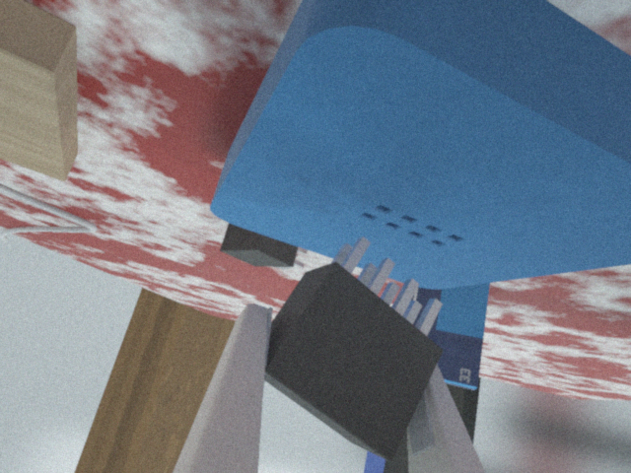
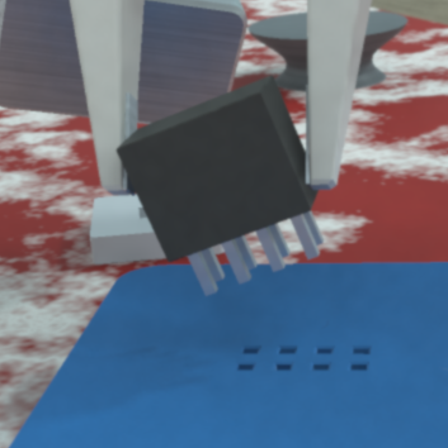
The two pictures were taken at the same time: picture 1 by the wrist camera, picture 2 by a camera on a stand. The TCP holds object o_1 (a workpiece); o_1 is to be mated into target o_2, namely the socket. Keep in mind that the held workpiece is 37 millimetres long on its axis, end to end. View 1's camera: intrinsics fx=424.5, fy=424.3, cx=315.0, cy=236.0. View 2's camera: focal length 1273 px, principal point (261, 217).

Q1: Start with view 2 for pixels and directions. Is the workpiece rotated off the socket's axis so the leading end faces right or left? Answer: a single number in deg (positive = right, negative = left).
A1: 20
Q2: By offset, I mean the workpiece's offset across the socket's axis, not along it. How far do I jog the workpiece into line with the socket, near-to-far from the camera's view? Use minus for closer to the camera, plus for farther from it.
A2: -9.5 mm
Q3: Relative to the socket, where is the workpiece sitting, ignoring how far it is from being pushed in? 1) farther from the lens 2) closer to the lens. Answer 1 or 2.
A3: 1
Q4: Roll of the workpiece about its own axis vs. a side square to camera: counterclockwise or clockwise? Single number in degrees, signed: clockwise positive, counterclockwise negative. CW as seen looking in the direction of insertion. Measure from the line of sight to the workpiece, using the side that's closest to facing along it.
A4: 16
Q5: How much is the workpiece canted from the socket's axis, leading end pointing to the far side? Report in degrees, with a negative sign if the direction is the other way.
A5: -4
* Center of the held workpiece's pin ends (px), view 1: (391, 273)
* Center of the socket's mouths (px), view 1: (411, 227)
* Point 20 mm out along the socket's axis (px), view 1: (399, 295)
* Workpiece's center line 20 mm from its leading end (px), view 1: (352, 342)
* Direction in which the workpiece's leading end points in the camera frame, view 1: [0.52, -0.75, 0.40]
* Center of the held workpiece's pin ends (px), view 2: (265, 267)
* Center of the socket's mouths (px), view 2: (303, 357)
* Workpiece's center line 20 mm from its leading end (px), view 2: (228, 185)
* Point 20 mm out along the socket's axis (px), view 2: (298, 270)
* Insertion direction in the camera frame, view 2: [0.06, 0.95, 0.32]
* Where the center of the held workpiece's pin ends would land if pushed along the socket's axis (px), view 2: (269, 341)
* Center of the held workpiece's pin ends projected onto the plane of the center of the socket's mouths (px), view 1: (403, 210)
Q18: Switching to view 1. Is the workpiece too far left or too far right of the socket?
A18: left
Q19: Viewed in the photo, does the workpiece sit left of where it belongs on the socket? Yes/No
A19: Yes
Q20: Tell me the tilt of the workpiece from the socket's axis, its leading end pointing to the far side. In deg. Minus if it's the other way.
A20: 12
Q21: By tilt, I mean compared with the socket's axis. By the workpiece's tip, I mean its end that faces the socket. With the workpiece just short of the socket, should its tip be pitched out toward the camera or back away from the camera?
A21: Out toward the camera
